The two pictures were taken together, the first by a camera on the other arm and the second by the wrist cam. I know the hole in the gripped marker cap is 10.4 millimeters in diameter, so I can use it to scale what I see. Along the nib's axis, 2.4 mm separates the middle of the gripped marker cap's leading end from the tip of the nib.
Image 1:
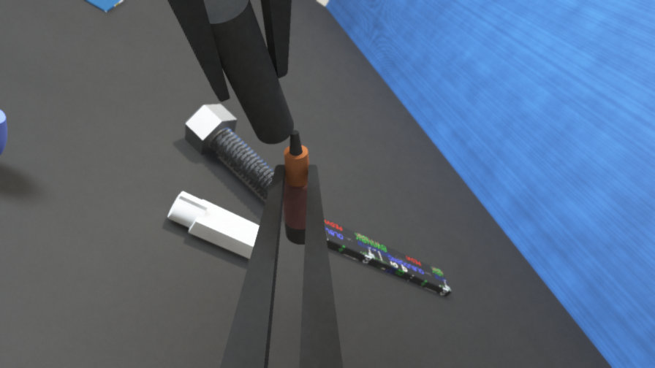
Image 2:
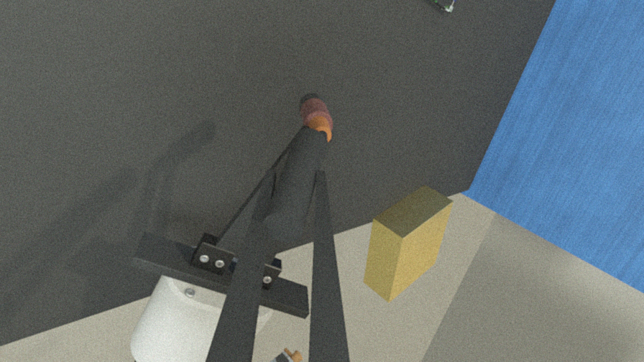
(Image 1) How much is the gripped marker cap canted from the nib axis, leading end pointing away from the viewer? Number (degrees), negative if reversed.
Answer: 18

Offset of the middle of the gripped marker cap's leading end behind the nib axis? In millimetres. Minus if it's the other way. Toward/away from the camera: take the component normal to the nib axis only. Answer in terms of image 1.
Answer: 0

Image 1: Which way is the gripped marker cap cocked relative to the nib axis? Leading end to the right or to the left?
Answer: Right

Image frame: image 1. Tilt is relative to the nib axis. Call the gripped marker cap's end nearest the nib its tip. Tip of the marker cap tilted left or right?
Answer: Right
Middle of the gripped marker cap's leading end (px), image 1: (274, 128)
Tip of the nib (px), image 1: (294, 132)
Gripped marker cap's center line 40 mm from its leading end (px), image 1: (231, 26)
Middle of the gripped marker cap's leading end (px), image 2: (310, 141)
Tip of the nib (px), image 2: (324, 142)
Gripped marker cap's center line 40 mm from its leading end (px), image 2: (287, 213)
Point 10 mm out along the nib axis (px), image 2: (327, 153)
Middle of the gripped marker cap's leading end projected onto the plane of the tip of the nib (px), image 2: (309, 139)
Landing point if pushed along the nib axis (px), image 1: (275, 134)
